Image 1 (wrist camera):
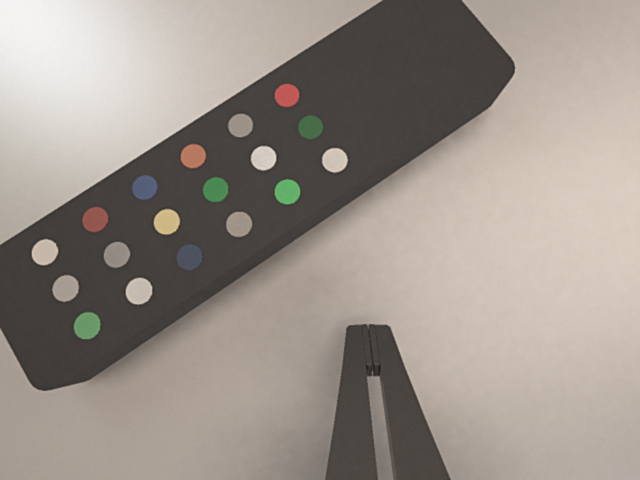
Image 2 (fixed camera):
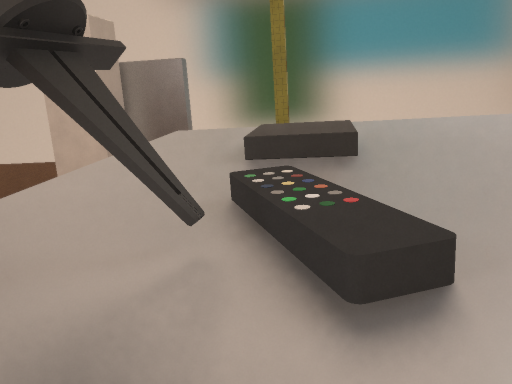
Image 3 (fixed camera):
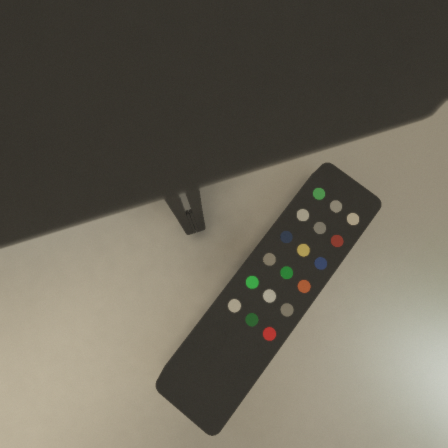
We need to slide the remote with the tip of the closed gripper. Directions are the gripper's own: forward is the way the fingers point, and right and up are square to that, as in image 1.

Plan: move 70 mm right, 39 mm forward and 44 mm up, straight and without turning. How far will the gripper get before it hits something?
All the way
